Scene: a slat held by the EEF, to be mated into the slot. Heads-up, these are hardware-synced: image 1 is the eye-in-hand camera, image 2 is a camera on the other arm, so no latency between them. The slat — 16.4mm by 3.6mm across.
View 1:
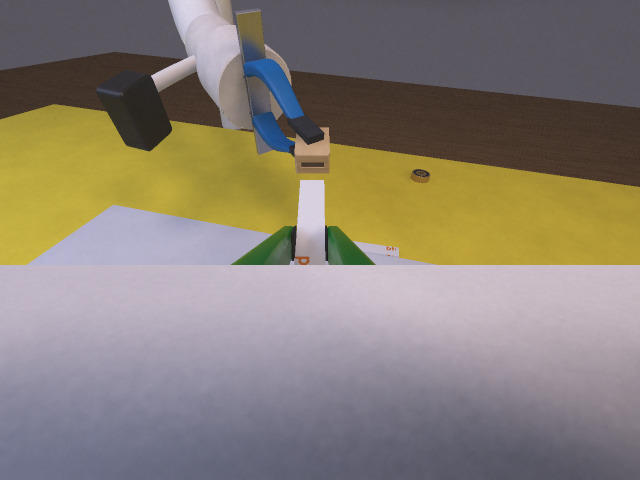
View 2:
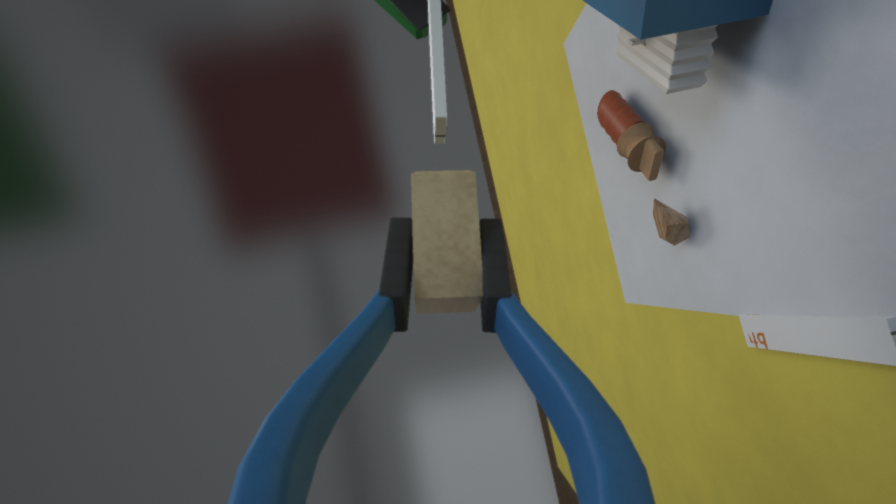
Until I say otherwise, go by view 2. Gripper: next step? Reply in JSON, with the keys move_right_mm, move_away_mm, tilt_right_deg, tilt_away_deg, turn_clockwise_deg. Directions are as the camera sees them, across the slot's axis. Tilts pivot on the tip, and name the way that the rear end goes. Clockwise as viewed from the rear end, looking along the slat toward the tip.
{"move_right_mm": 0.0, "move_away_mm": 0.0, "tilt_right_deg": 0, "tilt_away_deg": 0, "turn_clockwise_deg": 0}
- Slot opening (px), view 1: (312, 165)
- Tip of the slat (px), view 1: (312, 181)
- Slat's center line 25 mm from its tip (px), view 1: (311, 206)
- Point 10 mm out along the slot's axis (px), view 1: (312, 173)
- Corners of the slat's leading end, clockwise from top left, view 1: (300, 179), (324, 179), (324, 183), (300, 183)
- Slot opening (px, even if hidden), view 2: (443, 187)
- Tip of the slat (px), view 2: (440, 131)
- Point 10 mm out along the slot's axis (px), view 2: (441, 157)
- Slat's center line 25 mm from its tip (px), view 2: (436, 64)
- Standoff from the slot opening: 19 mm
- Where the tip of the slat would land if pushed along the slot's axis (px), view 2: (443, 187)
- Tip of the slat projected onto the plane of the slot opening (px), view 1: (312, 165)

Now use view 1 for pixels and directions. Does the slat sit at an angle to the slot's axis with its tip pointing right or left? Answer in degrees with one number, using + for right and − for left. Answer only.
0.0
